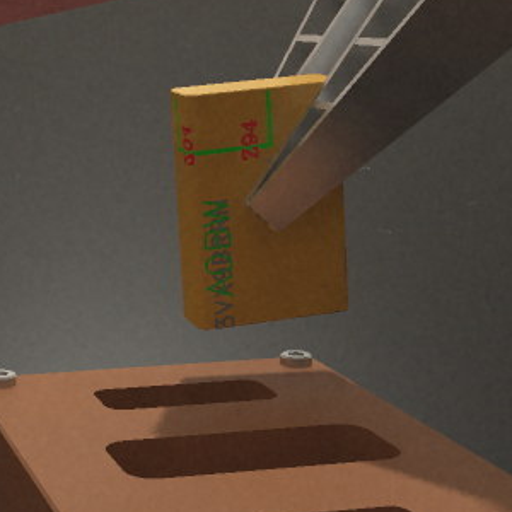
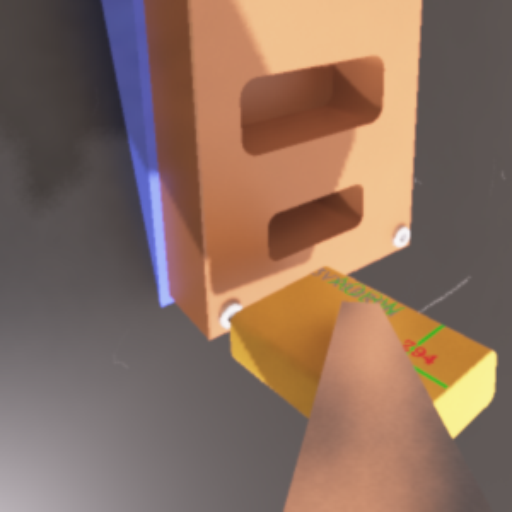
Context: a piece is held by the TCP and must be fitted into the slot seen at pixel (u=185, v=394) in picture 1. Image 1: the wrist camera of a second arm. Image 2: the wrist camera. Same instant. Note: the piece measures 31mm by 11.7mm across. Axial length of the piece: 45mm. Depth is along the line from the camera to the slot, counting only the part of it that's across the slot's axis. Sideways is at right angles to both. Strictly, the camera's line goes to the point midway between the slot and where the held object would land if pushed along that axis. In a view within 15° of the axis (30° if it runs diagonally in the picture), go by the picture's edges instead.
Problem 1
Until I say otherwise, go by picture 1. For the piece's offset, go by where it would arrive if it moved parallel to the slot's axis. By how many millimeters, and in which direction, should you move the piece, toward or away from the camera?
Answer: 17.8 mm toward the camera
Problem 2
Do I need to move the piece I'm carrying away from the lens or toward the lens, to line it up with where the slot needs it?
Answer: I need to move it toward the lens.
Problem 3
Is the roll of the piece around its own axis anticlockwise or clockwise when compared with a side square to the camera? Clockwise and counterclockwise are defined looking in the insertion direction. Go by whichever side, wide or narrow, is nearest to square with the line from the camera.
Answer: Anticlockwise
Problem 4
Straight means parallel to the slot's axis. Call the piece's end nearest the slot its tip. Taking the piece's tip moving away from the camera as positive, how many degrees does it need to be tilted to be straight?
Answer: -5°
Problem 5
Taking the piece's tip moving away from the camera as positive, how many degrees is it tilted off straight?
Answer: 5°
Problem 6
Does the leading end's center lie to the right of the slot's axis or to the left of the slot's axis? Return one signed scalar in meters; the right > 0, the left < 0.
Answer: +0.0152
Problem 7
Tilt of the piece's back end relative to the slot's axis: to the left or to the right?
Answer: Left
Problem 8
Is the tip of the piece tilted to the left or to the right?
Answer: The tip is tilted to the right.
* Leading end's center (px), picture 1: x=265, y=312
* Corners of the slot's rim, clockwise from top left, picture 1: x=89, y=390, x=255, y=378, x=283, y=398, x=109, y=411
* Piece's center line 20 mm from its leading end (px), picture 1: x=260, y=212
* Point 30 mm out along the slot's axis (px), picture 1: x=185, y=233
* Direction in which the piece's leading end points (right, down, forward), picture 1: [0.07, 0.99, 0.14]
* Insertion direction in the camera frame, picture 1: [0.01, 1.00, 0.07]
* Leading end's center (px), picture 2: x=283, y=309
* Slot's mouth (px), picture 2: x=318, y=221
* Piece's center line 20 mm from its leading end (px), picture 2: x=346, y=349
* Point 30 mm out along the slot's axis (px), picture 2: x=403, y=271
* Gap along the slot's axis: 0.0117 m
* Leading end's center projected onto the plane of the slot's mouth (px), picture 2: x=256, y=285
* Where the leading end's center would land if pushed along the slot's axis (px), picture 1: x=265, y=371
